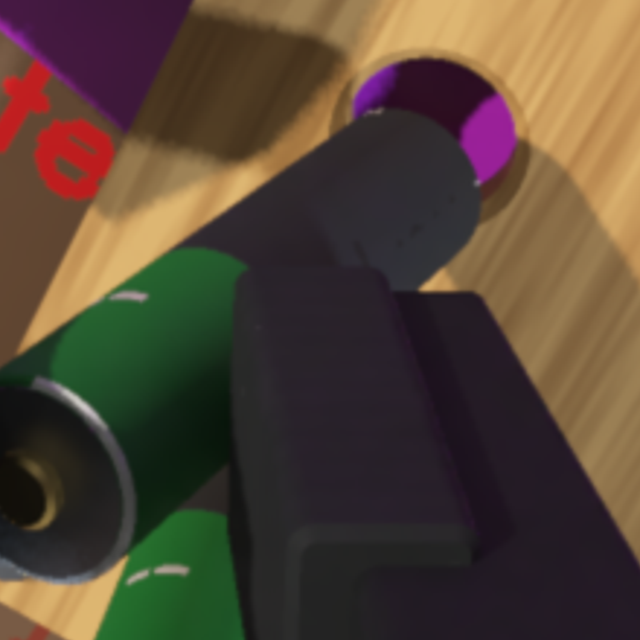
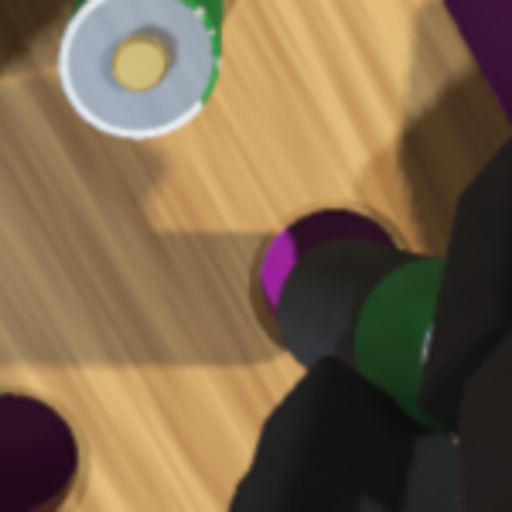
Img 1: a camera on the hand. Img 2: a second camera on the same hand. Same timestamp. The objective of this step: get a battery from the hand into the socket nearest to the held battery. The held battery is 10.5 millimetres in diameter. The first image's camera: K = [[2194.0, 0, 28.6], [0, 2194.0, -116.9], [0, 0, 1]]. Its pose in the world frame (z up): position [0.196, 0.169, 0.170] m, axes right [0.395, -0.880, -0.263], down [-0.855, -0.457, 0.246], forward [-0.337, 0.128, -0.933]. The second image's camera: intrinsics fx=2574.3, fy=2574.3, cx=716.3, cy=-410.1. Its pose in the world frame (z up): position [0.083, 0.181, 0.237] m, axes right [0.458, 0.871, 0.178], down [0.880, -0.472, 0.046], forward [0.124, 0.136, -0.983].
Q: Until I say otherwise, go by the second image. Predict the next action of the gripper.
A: Tilt the battery's tail end 12° left and 12° away from the camera, pivoting on its tip. Move the battery 0.6 mm left. Then push it straight in.
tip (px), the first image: (404, 187)
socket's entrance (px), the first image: (428, 142)
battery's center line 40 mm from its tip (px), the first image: (77, 448)
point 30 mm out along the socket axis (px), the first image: (376, 340)
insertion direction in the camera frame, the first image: [0.26, -0.25, 0.93]
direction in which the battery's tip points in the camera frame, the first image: [0.53, -0.20, 0.82]
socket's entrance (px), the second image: (332, 281)
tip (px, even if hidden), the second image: (343, 308)
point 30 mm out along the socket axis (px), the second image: (346, 416)
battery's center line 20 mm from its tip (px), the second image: (408, 330)
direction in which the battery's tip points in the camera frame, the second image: [-0.36, 0.18, 0.92]
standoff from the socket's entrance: 8.4 mm
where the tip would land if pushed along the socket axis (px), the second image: (339, 274)
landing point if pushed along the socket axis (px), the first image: (417, 139)
